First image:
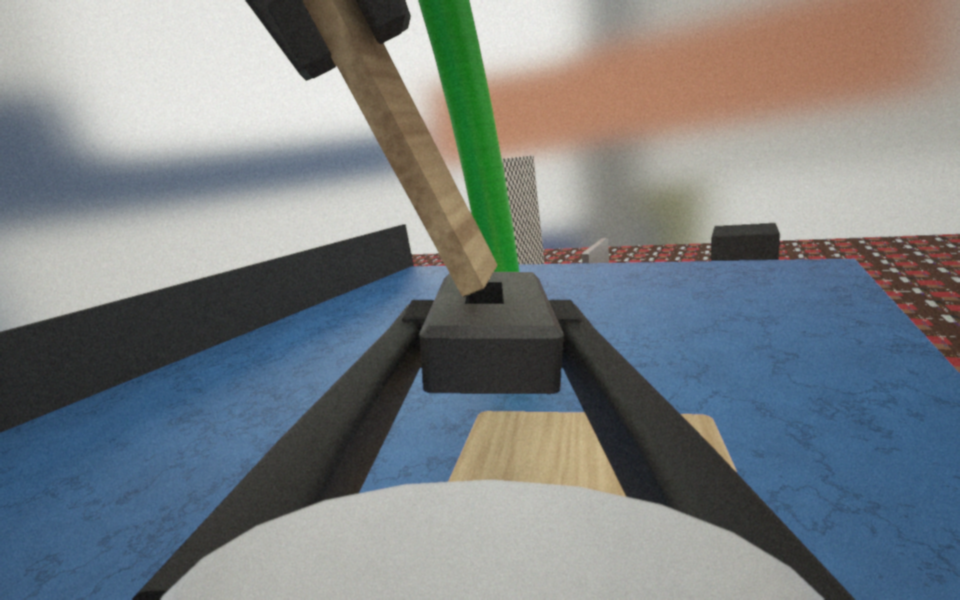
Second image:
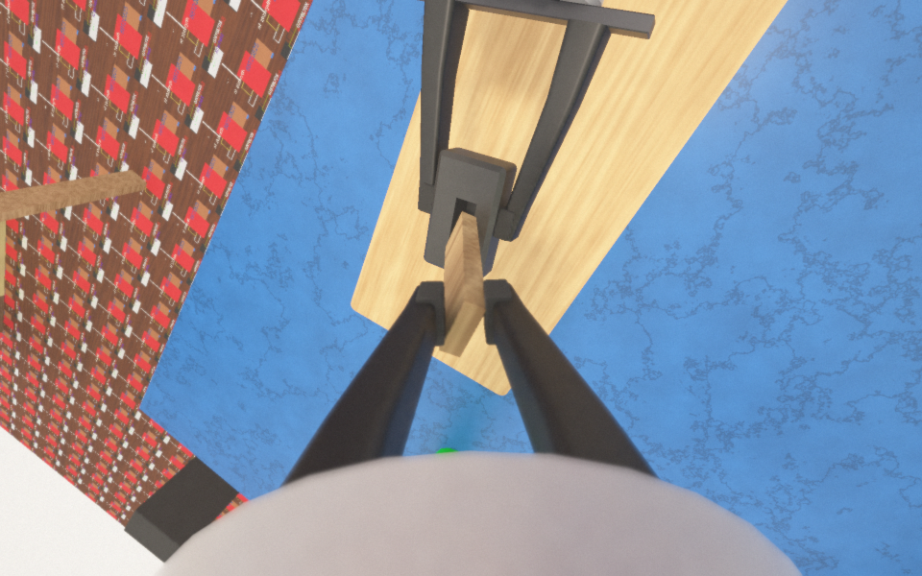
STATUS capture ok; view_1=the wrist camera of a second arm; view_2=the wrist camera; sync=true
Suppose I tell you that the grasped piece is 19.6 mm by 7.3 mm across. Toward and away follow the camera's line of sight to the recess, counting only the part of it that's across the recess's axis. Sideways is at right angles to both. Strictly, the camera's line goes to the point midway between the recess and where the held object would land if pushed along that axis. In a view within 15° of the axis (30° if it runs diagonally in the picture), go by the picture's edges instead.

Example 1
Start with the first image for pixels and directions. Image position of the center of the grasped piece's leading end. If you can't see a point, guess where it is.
[481, 280]

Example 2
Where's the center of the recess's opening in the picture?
[485, 292]

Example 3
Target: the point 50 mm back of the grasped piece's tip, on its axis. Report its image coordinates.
[398, 124]

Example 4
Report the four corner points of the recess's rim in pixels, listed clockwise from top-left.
[468, 282], [502, 282], [504, 303], [464, 303]

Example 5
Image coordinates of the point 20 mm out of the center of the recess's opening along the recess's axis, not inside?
[484, 225]

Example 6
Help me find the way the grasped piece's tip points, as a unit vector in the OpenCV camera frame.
[0.46, 0.85, 0.26]

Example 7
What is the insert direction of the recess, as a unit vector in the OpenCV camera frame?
[0.01, 0.95, 0.30]

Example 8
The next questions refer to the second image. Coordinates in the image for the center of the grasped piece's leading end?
[460, 232]

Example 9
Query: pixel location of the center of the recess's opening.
[462, 223]

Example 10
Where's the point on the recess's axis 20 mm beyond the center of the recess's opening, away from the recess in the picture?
[442, 234]

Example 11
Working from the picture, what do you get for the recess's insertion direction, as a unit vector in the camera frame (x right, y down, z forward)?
[0.44, -0.37, 0.82]

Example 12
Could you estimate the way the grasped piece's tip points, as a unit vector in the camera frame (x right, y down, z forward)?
[-0.01, -0.49, 0.87]

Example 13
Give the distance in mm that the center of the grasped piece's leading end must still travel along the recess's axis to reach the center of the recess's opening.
2.7 mm

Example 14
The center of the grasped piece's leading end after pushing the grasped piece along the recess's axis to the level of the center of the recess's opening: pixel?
[462, 230]

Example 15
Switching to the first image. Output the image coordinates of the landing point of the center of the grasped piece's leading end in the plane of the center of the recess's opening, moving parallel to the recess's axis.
[481, 289]

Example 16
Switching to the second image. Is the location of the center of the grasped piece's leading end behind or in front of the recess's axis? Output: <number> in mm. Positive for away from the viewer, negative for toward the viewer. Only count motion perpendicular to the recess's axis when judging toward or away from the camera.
+1.4

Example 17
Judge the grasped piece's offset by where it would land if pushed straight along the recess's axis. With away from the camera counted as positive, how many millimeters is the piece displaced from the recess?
1.4 mm

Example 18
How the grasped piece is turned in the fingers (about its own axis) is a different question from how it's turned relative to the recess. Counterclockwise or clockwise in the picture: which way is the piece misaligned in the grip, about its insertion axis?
clockwise

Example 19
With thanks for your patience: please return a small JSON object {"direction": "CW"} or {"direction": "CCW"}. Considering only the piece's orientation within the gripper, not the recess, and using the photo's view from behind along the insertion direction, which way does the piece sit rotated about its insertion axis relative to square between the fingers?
{"direction": "CW"}

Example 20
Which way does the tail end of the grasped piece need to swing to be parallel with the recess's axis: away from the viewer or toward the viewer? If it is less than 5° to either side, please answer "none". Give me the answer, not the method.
away

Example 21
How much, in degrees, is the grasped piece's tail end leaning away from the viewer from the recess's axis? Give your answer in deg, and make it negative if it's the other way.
-20

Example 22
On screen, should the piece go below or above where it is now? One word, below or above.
above

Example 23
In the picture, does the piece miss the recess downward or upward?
It misses downward in the picture.

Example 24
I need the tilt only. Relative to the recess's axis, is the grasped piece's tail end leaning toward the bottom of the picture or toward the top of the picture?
down

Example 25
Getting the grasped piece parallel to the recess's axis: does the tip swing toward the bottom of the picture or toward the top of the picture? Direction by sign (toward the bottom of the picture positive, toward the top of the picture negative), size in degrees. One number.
+18

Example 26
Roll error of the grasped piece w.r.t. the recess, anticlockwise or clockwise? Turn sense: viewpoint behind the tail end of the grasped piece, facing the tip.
clockwise

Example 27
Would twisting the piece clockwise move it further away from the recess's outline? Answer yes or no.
Yes
